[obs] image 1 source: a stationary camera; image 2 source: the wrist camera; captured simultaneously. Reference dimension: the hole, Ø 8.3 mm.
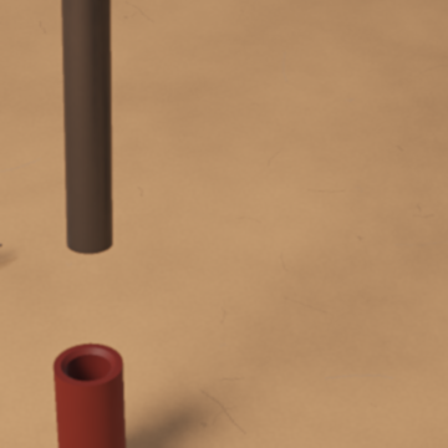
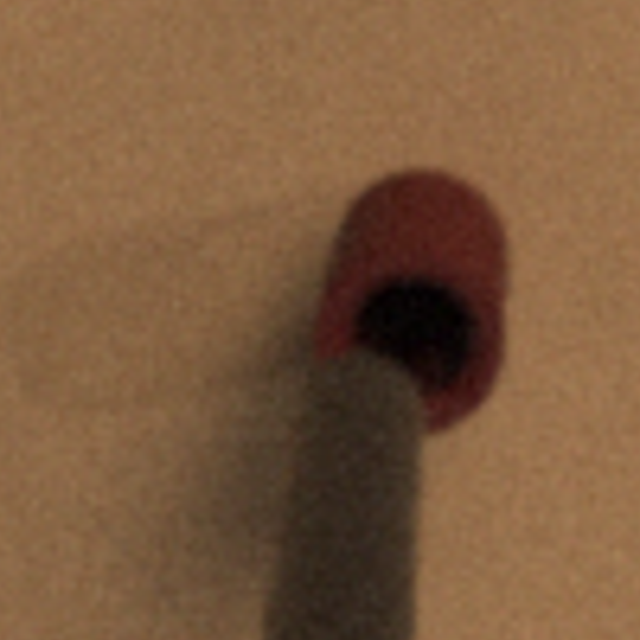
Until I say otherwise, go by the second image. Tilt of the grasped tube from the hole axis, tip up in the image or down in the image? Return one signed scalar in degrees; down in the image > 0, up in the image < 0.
-6
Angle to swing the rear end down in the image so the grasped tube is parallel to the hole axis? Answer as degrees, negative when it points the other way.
-6
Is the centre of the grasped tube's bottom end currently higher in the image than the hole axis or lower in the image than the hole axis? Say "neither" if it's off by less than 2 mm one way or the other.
higher
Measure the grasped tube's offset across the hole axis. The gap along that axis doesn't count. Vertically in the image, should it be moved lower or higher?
Lower
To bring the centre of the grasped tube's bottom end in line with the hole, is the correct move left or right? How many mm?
2.2 mm right
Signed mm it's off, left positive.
2.2 mm
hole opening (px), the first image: [88, 364]
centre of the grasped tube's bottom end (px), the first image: [89, 243]
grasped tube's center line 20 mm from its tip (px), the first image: [88, 138]
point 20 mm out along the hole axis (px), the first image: [84, 274]
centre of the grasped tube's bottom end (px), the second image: [357, 416]
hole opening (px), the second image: [409, 344]
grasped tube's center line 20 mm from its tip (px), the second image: [346, 544]
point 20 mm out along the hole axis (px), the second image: [398, 420]
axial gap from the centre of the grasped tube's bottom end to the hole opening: 28.6 mm
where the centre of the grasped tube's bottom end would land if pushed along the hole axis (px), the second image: [376, 308]
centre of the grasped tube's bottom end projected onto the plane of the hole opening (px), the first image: [95, 373]
